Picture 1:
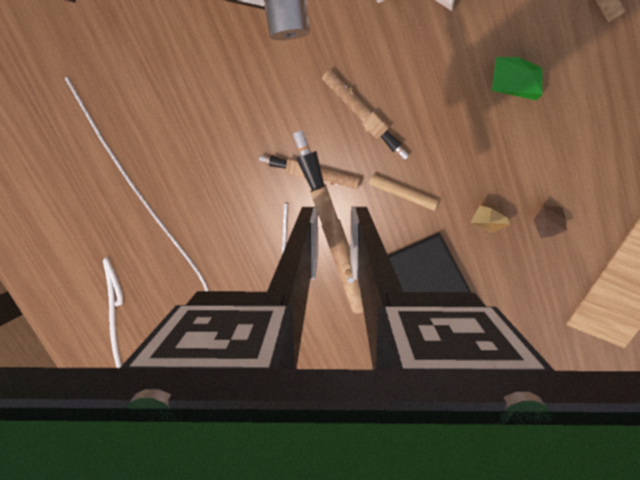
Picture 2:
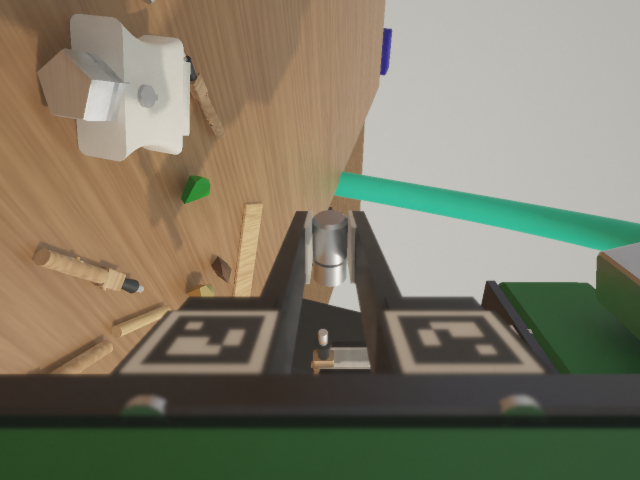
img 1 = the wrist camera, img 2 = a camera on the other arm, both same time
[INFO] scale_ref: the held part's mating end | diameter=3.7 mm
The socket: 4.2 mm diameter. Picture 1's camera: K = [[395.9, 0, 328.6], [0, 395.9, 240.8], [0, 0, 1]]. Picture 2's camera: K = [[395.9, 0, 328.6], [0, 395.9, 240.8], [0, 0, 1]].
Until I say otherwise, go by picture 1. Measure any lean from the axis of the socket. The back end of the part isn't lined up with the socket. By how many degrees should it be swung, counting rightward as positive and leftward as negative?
-12°
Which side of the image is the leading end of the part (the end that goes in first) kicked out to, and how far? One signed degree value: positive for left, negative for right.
12°
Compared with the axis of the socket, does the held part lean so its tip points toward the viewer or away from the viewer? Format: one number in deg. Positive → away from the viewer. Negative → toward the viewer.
1
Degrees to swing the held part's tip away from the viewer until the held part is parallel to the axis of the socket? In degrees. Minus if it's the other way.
-1
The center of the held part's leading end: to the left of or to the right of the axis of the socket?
left
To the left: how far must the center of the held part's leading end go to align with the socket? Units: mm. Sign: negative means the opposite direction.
-1.9
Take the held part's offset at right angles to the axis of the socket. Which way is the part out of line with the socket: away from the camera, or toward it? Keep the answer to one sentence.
It is out of line away from the camera.
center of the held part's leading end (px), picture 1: (297, 131)
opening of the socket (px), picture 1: (289, 35)
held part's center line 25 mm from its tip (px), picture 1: (323, 203)
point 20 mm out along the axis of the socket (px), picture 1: (299, 104)
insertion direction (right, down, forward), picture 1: [-0.13, -0.95, -0.27]
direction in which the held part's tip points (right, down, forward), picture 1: [-0.33, -0.91, -0.25]
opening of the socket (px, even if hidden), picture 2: (329, 275)
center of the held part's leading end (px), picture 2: (322, 332)
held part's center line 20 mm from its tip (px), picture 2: (323, 356)
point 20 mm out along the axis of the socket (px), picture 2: (329, 314)
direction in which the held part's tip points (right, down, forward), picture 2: [0.00, -0.69, -0.72]
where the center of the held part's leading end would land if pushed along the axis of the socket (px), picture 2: (322, 279)
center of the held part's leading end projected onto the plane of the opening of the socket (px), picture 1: (283, 38)
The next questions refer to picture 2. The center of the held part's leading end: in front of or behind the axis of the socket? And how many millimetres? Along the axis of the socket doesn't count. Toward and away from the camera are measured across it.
2.1 mm in front
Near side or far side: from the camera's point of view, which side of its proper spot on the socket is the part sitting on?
Near side
